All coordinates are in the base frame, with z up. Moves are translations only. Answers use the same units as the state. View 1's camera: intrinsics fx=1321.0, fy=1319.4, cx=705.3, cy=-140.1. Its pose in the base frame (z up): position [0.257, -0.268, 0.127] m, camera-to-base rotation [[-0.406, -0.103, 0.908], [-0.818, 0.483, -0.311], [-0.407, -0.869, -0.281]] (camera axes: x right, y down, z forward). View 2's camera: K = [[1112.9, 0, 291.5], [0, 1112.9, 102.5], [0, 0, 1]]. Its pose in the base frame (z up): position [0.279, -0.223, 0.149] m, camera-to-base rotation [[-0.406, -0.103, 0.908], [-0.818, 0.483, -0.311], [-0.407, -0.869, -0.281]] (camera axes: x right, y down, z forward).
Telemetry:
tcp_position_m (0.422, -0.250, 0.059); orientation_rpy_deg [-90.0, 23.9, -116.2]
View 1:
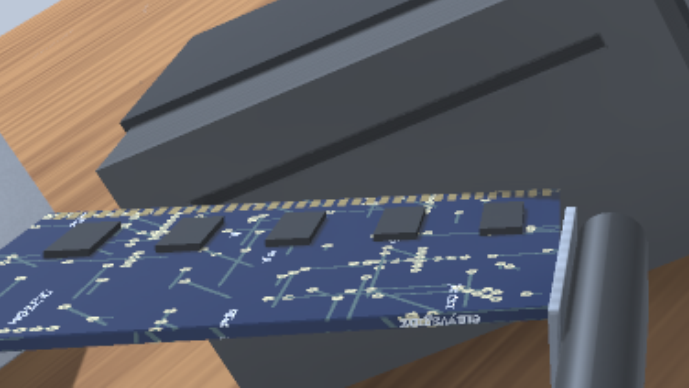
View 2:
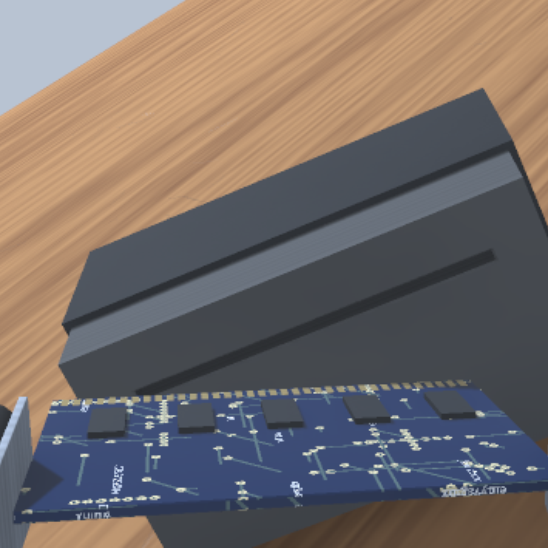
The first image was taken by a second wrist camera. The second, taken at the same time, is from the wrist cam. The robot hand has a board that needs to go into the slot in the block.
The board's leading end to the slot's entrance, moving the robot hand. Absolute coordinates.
(0.434, -0.266, 0.058)
